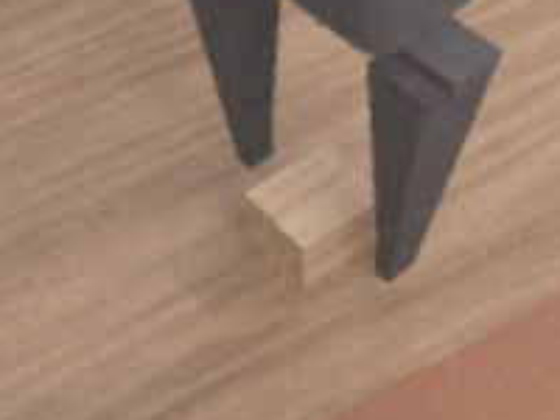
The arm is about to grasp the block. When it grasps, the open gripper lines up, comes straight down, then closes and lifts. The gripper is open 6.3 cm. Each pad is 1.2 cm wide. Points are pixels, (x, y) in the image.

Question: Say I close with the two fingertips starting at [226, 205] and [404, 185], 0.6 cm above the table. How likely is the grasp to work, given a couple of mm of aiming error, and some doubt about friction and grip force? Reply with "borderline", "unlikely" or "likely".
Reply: unlikely
